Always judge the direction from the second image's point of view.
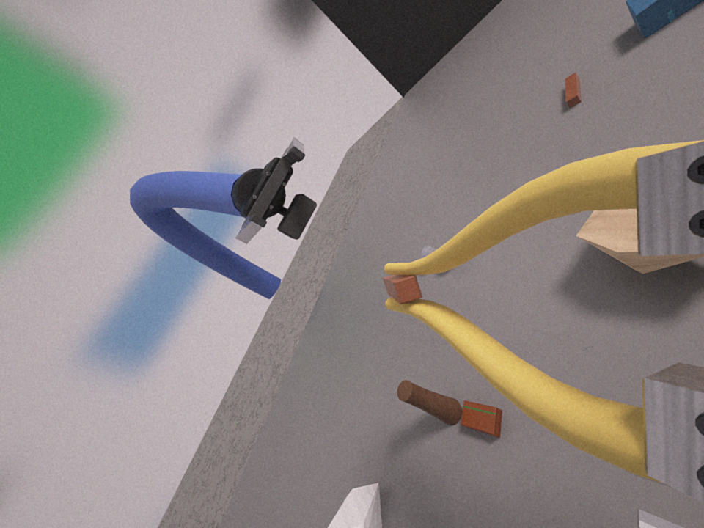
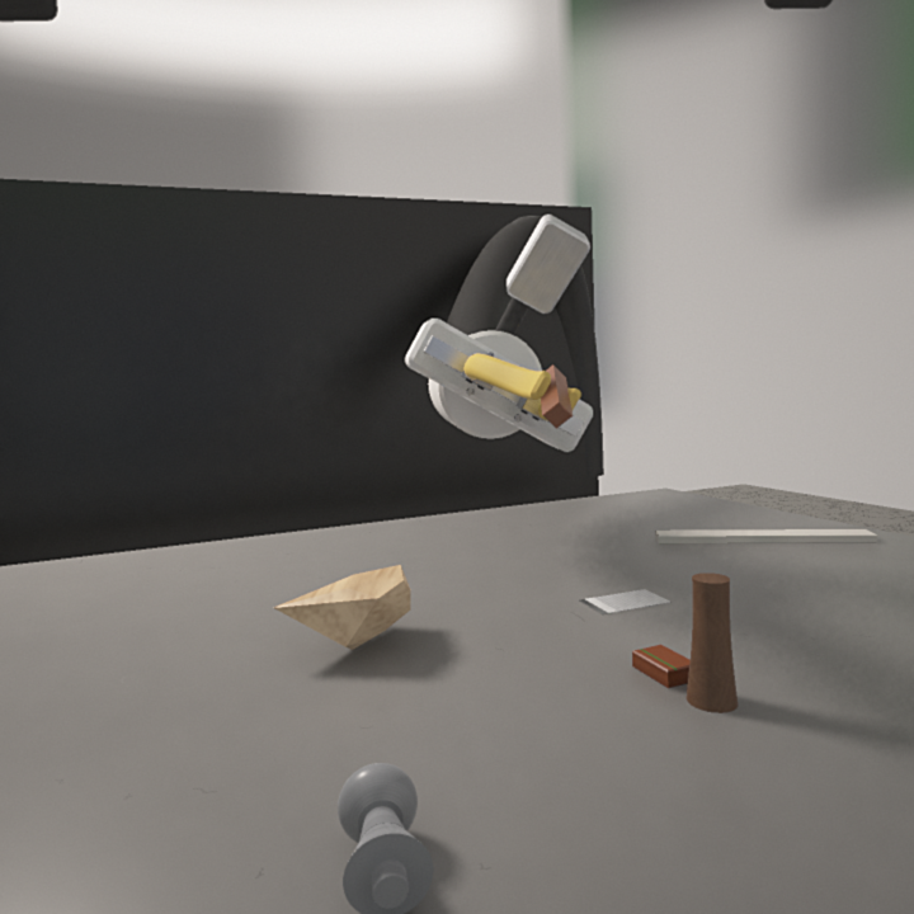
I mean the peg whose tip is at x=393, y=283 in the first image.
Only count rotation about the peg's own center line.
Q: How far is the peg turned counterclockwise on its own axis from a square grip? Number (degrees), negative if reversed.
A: -15
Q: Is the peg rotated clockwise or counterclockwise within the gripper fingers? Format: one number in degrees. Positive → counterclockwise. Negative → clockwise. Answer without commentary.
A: -15
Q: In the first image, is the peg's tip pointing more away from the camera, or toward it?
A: Away
